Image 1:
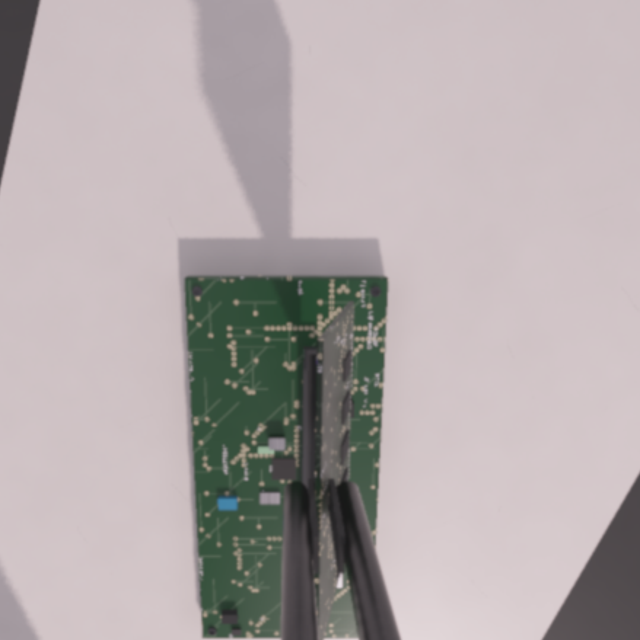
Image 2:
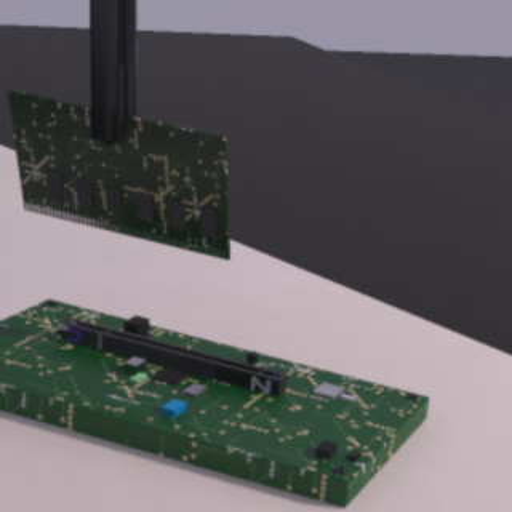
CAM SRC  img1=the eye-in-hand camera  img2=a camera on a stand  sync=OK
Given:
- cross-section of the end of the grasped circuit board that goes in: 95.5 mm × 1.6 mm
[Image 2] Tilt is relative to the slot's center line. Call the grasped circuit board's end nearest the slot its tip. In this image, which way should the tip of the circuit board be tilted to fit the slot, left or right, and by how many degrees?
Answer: Left, 7 degrees
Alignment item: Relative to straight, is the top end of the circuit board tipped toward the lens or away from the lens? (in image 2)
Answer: The top end is tipped 13° toward the lens.
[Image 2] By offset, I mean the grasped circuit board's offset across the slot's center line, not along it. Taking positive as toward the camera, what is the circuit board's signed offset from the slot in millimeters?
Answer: -25 mm
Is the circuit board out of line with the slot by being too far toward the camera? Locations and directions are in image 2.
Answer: No
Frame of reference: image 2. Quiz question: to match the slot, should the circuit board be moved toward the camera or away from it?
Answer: Toward it
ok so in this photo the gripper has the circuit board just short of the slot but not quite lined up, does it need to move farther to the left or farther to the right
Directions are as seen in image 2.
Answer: farther to the right
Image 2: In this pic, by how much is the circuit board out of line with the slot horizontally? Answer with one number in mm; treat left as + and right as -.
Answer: +21 mm
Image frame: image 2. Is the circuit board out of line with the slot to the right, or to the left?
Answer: left
